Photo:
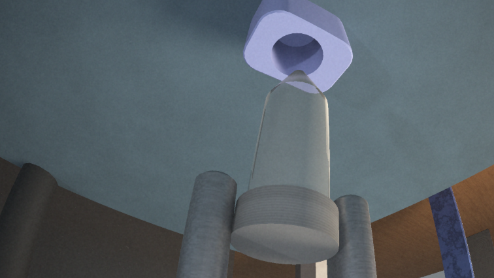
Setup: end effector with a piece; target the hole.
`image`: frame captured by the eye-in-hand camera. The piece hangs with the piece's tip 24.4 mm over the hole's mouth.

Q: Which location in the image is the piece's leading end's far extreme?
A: [299, 80]
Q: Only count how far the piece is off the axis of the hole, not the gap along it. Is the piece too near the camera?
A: Yes
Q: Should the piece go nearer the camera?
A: No
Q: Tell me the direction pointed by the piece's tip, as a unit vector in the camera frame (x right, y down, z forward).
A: [0.10, -0.81, 0.58]
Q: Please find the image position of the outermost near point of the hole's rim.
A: [296, 33]
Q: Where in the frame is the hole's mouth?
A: [297, 55]
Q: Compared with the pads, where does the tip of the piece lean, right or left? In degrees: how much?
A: right, 4°
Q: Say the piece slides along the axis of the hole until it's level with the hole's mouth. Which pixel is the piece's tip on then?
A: [297, 47]
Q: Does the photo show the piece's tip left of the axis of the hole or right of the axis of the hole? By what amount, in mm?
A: 0 mm
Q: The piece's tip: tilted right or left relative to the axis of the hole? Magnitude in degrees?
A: right, 4°
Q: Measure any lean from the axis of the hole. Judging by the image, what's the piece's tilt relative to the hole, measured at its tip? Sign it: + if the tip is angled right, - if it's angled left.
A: 4°
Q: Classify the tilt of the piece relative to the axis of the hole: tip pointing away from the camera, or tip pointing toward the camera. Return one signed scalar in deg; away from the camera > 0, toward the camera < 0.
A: 1
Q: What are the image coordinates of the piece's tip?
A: [298, 75]
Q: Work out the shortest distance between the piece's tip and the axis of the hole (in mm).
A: 5 mm
